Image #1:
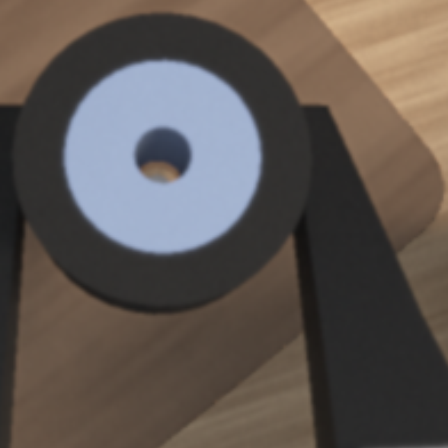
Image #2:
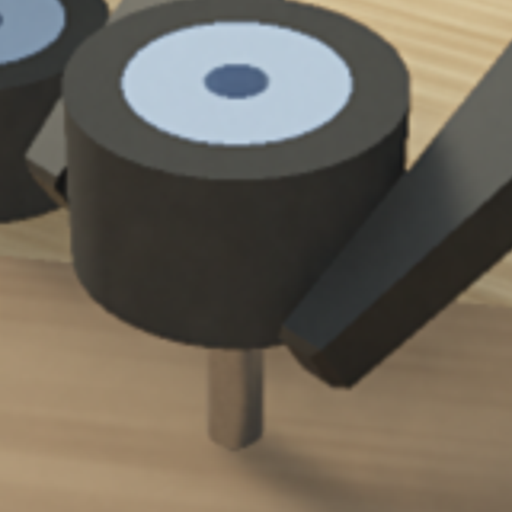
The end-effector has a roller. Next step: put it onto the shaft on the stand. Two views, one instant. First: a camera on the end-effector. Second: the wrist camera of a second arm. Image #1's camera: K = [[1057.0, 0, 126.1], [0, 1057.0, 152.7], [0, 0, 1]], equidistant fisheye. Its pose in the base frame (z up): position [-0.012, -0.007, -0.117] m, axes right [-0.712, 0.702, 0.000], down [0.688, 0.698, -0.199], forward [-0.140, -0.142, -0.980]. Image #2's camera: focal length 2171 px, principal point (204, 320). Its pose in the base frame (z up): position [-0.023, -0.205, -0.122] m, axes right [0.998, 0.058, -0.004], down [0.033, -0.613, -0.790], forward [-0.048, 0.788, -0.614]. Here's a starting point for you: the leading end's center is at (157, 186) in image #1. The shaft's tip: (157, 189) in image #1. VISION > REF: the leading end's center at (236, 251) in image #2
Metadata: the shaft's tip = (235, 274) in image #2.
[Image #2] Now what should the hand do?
It's lined up and straight, so guide it straight on.
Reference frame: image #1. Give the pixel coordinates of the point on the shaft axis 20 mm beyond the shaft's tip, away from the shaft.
(162, 161)
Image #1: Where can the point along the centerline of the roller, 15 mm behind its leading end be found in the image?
(161, 164)
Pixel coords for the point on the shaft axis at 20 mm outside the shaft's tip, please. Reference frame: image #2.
(236, 114)
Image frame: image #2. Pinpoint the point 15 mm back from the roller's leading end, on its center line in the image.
(236, 131)
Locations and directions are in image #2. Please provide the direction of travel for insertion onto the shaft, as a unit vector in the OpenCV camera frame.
[0.00, 0.79, 0.61]
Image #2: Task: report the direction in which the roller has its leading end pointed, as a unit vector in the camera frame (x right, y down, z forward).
[0.01, 0.79, 0.61]
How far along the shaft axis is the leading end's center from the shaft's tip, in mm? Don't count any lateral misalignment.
2.9 mm
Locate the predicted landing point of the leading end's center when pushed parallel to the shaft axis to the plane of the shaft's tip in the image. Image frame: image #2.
(235, 274)
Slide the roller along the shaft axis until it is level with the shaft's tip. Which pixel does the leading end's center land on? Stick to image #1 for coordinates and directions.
(157, 189)
